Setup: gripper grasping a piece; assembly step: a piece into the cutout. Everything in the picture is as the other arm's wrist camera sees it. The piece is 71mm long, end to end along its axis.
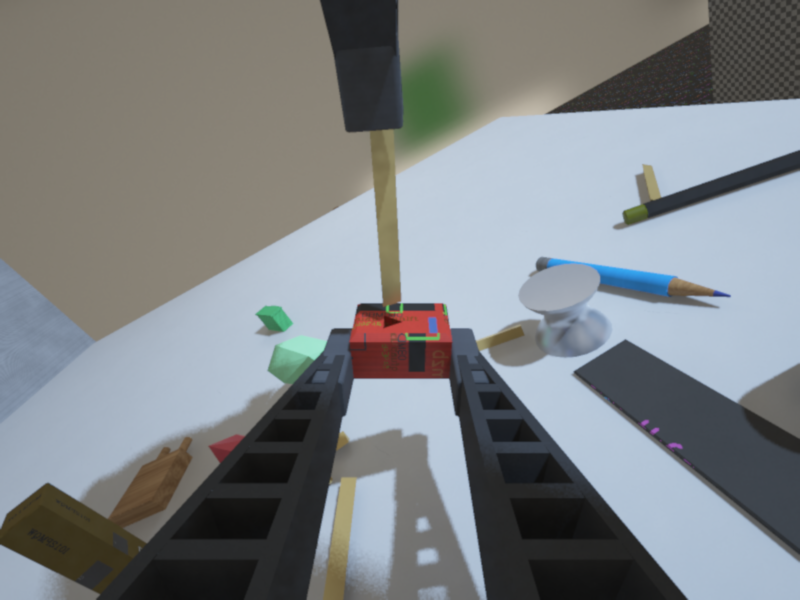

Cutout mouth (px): (390, 321)
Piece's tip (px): (389, 301)
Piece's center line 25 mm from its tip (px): (385, 234)
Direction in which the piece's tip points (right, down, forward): [0.03, 0.88, 0.47]
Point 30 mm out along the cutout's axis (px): (387, 245)
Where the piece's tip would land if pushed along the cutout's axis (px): (390, 315)
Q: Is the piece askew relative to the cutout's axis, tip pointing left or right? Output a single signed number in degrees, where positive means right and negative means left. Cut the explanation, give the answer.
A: 2
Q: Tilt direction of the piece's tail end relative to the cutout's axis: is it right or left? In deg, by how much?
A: 2 degrees left
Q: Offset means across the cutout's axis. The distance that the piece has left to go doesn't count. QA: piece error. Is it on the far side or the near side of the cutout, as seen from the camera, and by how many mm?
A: Far side, 3.7 mm
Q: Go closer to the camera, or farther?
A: Closer.
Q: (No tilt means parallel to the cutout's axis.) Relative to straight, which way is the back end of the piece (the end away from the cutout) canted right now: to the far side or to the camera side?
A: Far side
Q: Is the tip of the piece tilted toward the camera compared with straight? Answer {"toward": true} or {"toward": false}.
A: {"toward": true}
